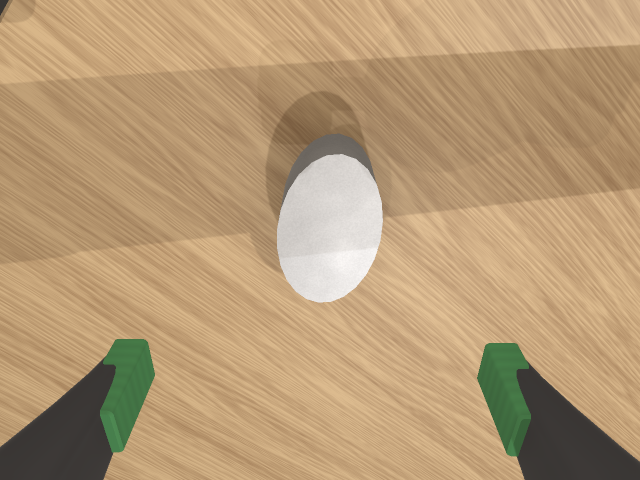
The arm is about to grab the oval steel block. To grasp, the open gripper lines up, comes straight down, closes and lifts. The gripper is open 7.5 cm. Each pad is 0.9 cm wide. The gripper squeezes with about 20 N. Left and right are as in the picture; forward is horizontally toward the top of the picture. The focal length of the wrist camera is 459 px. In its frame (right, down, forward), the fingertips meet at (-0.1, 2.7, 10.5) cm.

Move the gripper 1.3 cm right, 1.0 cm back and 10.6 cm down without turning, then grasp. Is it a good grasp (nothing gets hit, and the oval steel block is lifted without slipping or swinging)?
Yes.

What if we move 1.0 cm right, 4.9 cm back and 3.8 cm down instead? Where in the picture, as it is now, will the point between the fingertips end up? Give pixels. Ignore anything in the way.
(346, 387)
